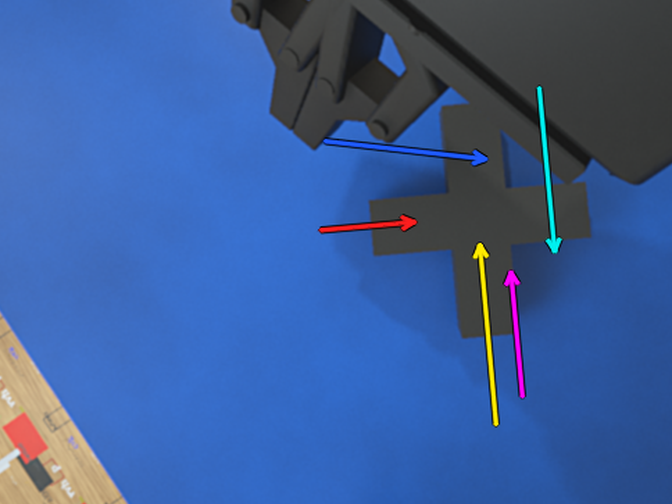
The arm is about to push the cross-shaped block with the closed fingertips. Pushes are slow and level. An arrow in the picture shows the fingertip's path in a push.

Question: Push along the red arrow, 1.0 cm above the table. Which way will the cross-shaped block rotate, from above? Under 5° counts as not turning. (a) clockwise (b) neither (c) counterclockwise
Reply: b
